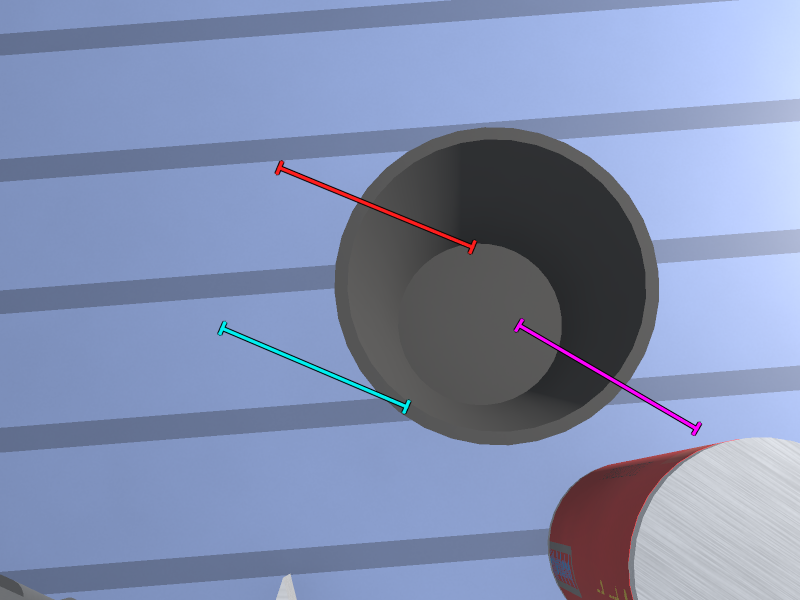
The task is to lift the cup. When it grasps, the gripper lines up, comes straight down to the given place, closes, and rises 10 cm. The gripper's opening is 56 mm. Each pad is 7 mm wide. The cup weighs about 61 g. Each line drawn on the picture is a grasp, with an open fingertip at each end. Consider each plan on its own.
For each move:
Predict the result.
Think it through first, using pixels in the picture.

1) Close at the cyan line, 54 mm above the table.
Open fingertips: (222, 328) and (406, 406)
Way in: a finger hits the cup at (424, 427).
Answer: A finger hits the cup on the way in.

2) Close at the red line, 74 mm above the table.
Open fingertips: (279, 167) and (472, 247)
Way in: clear.
Between the pads: nothing. They close 3 mm short of it.
Answer: The fingers miss it, and close on air.
